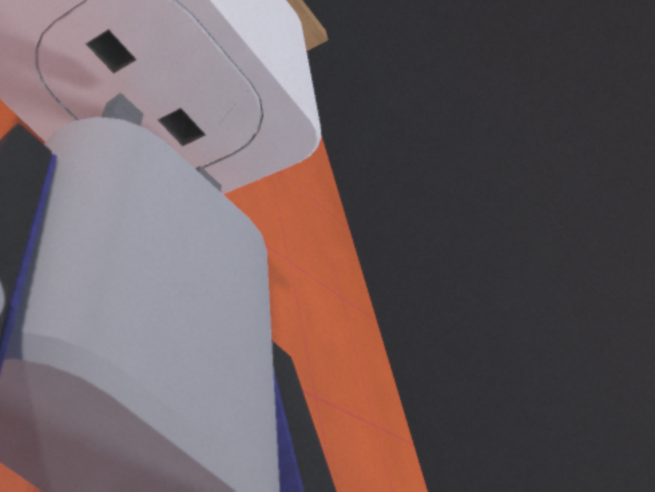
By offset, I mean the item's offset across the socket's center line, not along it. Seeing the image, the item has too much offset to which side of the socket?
The right

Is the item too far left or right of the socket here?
right

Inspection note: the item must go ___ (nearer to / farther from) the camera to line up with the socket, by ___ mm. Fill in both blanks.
Nearer to, 8 mm

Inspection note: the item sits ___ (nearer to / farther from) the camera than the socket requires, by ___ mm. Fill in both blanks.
Farther from, 8 mm

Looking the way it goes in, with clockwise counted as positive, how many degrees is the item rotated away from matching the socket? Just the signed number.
-6.0

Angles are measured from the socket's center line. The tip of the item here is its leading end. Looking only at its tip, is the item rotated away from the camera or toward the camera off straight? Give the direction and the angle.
Away from the camera, 3.0°

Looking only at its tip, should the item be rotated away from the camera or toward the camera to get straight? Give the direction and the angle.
Toward the camera, 3.0°

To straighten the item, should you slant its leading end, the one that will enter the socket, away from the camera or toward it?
toward
